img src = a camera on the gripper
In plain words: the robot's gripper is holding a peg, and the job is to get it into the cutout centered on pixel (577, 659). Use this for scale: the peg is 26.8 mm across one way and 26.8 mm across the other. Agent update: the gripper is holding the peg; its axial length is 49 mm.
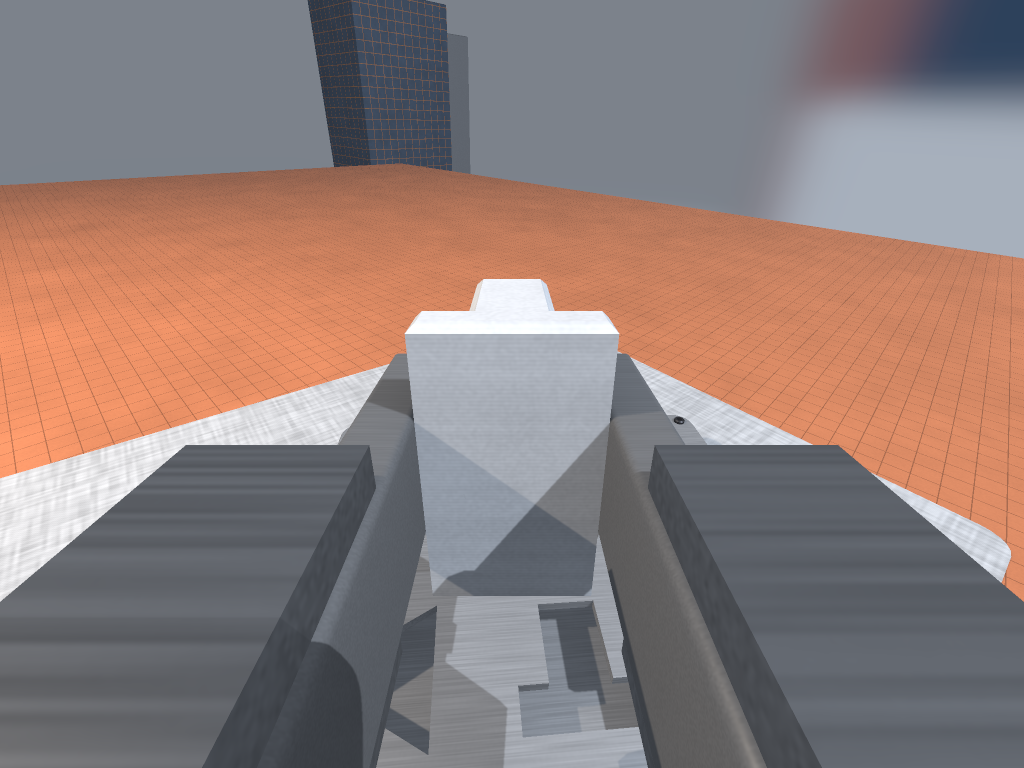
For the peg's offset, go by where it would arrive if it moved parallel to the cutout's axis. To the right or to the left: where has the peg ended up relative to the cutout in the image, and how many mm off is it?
To the left, 17 mm
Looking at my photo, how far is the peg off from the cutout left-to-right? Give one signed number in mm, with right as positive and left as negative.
-17 mm
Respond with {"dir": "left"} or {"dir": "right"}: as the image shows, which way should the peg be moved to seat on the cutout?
{"dir": "right"}
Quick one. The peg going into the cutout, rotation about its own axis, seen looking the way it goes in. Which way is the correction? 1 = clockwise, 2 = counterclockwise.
2
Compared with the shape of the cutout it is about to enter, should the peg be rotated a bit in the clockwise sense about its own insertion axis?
No
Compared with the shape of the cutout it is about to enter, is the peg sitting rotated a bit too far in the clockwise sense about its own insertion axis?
Yes
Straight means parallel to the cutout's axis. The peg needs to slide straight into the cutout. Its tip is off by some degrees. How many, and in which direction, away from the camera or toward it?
5 degrees, toward the camera.
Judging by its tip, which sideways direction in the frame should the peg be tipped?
Left
